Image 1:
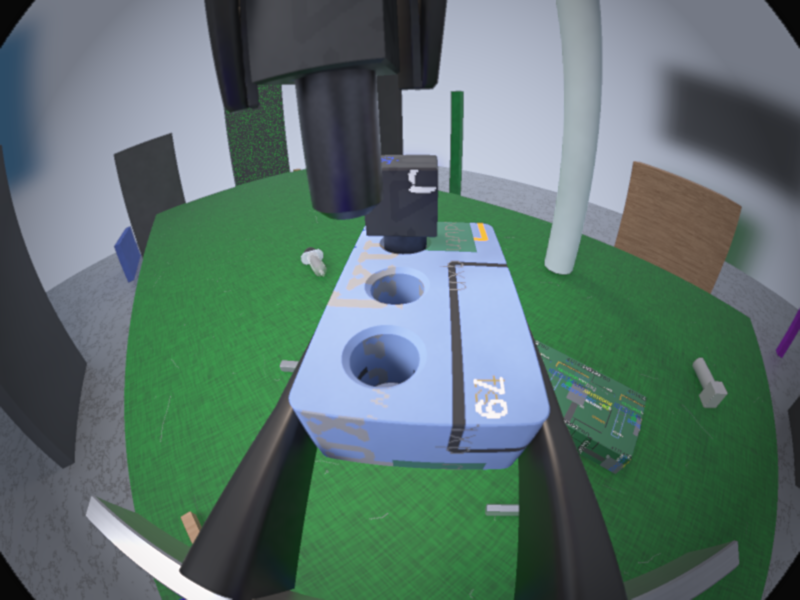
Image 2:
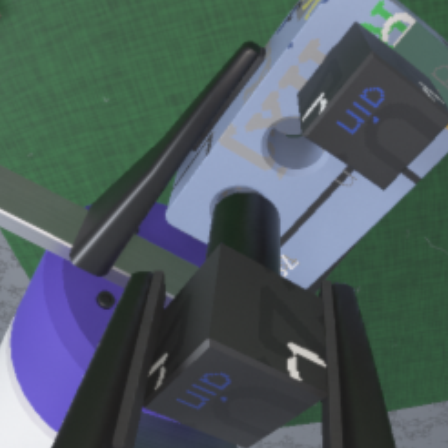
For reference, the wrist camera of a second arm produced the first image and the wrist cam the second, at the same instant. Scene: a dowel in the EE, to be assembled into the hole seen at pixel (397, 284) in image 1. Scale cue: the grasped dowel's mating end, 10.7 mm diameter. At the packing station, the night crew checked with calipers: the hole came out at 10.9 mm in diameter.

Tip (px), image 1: [348, 210]
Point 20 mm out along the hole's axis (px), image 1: [391, 184]
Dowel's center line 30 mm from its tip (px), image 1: [330, 10]
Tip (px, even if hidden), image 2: [246, 213]
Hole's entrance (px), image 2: [296, 147]
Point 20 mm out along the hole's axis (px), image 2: [301, 210]
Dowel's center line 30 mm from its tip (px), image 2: [234, 364]
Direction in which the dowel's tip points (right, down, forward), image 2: [0.12, -0.68, 0.72]
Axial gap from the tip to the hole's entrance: 1.80 cm
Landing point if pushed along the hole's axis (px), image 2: [250, 156]
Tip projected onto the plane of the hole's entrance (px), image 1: [361, 304]
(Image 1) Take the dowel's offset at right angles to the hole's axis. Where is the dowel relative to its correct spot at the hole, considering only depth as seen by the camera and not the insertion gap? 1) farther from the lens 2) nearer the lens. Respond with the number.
2
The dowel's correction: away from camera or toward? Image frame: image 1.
Away from the camera.
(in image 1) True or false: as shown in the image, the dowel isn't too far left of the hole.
False
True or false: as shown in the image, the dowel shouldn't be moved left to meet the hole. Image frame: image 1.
True
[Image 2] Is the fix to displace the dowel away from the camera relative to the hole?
No
